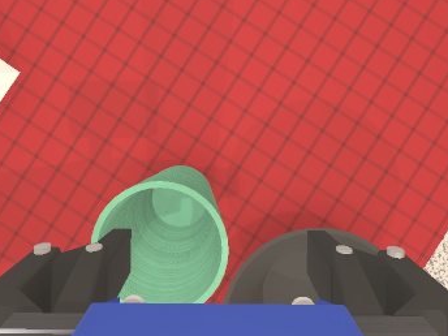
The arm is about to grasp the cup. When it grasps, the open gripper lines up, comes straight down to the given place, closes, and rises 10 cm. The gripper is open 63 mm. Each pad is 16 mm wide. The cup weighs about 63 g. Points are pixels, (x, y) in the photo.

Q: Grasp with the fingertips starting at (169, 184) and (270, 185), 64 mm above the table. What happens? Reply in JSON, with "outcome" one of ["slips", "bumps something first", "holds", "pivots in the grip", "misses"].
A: {"outcome": "bumps something first"}
